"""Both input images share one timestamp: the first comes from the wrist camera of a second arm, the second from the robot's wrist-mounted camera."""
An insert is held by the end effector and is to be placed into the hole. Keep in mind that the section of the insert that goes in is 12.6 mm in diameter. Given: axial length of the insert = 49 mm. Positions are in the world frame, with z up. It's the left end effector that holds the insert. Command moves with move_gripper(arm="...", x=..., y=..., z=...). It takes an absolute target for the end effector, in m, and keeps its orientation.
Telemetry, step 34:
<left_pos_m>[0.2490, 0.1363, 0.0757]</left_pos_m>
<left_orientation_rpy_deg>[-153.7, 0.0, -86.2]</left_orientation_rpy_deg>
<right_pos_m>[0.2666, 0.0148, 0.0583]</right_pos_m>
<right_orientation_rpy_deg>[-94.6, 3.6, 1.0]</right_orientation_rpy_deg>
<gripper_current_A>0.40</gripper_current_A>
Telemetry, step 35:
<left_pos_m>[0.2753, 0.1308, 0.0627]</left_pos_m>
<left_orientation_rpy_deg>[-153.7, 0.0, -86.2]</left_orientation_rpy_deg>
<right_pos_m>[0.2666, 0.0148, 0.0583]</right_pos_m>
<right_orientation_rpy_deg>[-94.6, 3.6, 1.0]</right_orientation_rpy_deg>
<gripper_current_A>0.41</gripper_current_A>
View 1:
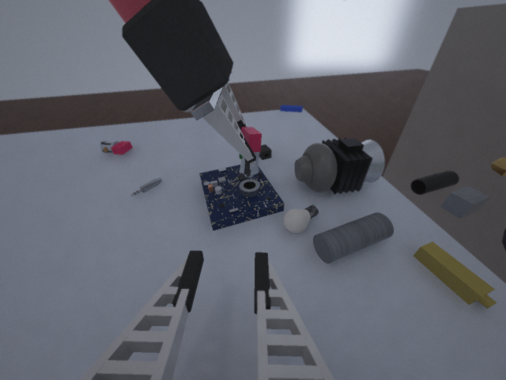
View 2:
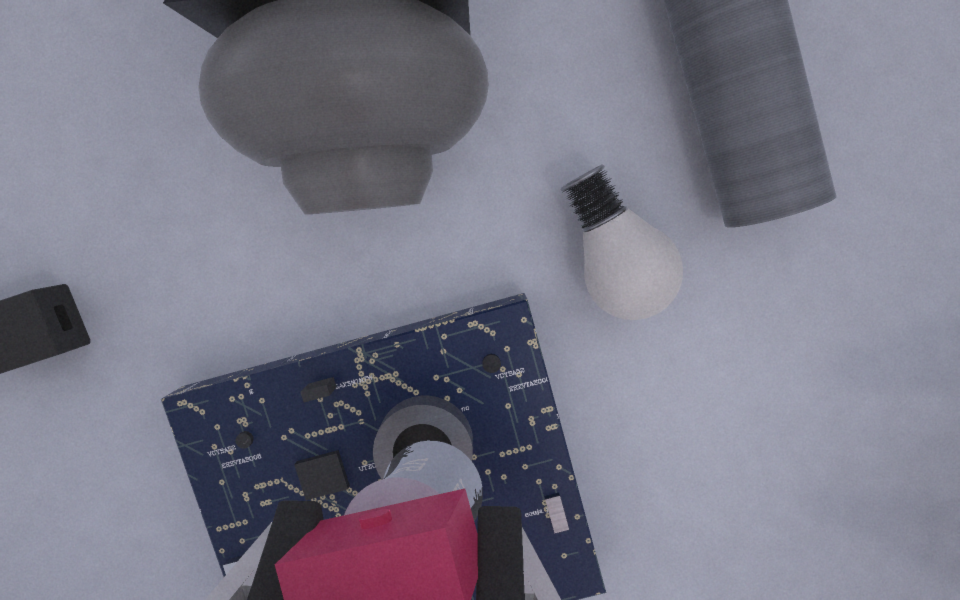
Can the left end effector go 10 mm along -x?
move_gripper(arm="left", x=0.2653, y=0.1308, z=0.0627)
